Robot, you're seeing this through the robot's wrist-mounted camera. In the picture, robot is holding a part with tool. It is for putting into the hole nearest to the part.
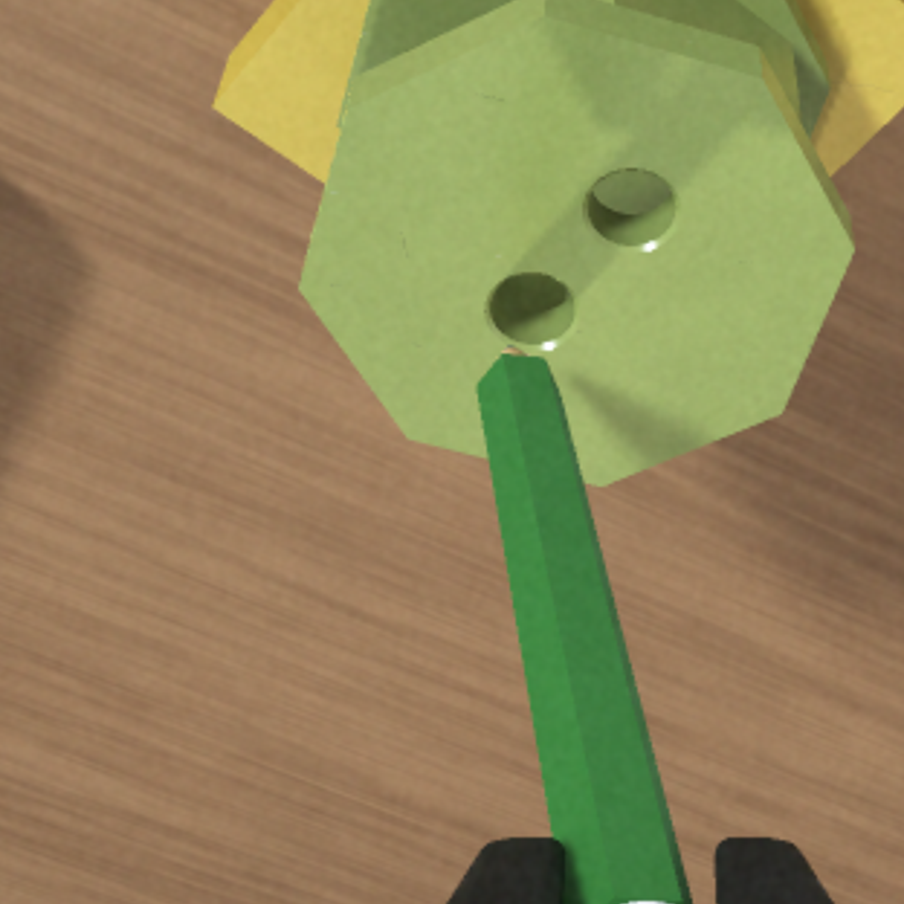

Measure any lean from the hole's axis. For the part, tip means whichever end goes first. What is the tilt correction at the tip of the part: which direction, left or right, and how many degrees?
Right, 6°
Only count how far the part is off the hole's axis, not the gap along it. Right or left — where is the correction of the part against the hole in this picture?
Right
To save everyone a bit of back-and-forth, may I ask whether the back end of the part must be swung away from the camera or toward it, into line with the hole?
Away
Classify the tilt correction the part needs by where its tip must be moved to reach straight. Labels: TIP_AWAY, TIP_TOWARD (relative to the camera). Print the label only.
TIP_TOWARD
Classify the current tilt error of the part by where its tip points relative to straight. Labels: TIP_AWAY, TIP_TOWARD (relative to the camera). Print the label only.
TIP_AWAY
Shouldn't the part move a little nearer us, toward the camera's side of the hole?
Yes
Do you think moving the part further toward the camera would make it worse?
No
